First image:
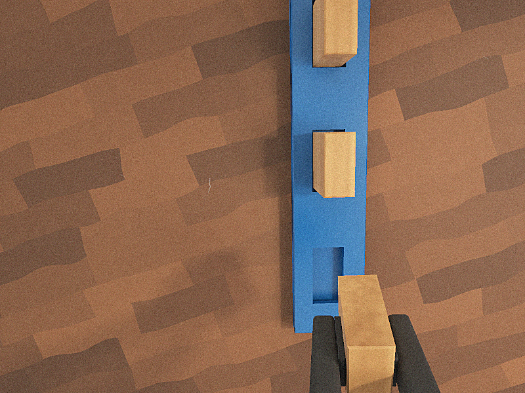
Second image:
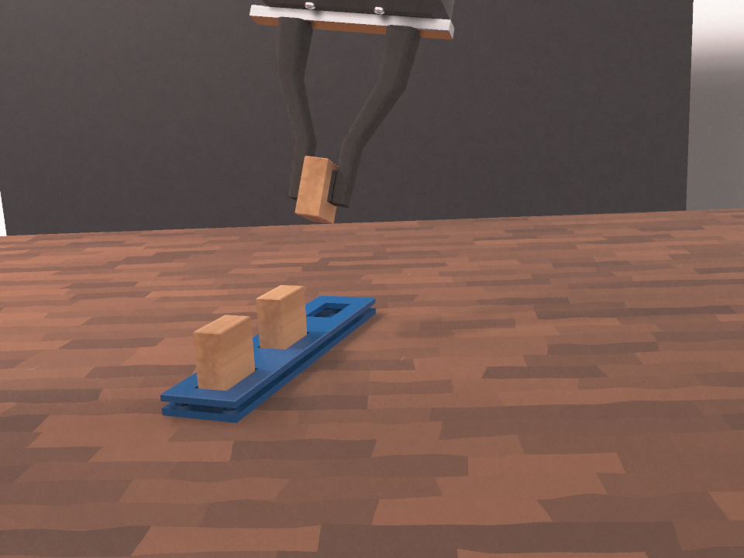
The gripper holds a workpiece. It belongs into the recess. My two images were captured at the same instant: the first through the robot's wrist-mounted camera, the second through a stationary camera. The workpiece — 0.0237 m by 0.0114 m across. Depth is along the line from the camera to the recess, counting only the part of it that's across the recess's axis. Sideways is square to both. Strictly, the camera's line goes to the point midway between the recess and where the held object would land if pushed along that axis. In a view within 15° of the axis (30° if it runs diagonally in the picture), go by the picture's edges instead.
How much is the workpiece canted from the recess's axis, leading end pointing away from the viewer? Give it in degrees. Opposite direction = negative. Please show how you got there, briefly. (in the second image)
If it were straight, the workpiece would be seen about 81° from end-on
It's seen about 96° from end-on
Its rear end leans 96 - 81 = 15° away from the viewer, so its leading end points toward the viewer
=> -15
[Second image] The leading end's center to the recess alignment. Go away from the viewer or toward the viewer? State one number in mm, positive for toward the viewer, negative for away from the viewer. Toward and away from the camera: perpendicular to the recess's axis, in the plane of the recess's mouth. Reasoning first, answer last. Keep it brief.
The second image: leading end at [314, 219], recess at [328, 309]
The first image: leading end at [356, 303], recess at [328, 275]
Let g be the gap along the axis, d the offset away from the second image's camera, and s the offset to the right in the second image
s ≈ -3.9 mm
In the second image it looks 42.9 mm out along the axis: 0.97 g + 0.26 d = 42.9
In the first image it looks 11.5 mm out along the axis: 0.4 g + 0.92 d - 0.03 s = 11.5
Solving: g = 46.3 mm, d = -7.8 mm
=> -7.8
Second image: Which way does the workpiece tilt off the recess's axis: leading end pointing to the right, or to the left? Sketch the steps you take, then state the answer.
Leading end at [314, 219]
20 mm back along its center line: [321, 177]
If it were straight, that would be at [311, 176]
The difference has a component of 9.8 px to the right
At about 2.14 px/mm, that's 9.8 / 2.14 = 4.6 mm
Its rear end leans asin(4.6 / 20) = 13° that way, so its leading end points to the left
=> Left
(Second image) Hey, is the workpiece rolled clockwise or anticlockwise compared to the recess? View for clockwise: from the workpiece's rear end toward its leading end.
Anticlockwise
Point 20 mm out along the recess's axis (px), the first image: [337, 294]
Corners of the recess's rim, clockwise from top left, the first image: [312, 247], [343, 246], [343, 302], [312, 303]
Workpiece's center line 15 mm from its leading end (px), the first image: [363, 341]
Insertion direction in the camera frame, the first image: [-0.02, -0.17, 0.99]
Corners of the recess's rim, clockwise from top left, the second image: [304, 316], [325, 302], [350, 303], [331, 317]
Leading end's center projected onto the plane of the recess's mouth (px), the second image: [320, 314]
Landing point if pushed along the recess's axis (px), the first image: [329, 256]
